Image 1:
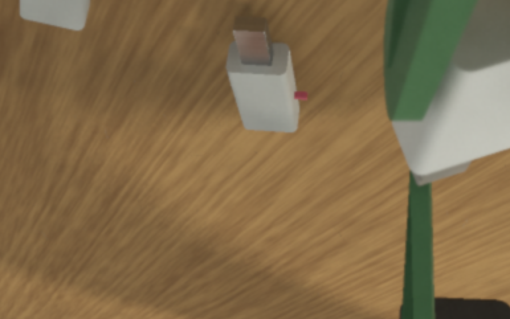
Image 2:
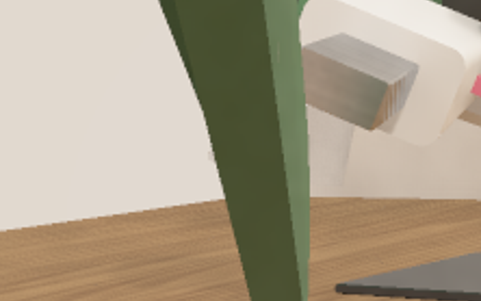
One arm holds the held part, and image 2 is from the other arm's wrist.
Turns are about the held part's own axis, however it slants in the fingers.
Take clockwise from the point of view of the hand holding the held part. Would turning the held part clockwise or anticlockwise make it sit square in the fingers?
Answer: clockwise
